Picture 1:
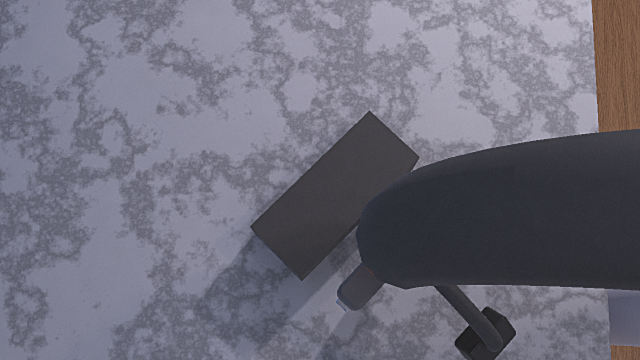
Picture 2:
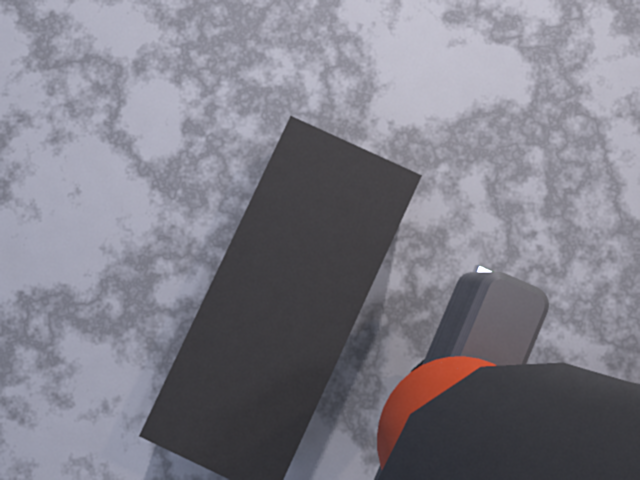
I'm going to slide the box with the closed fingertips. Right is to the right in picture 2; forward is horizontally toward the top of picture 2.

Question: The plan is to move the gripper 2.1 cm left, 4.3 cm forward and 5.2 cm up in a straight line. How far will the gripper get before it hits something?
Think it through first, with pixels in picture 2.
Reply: Path of the gripper's tip: [411, 382] to [383, 306]
Height above the table: 0.8 cm to 5.9 cm
Nothing is in the way.
Answer: All the way
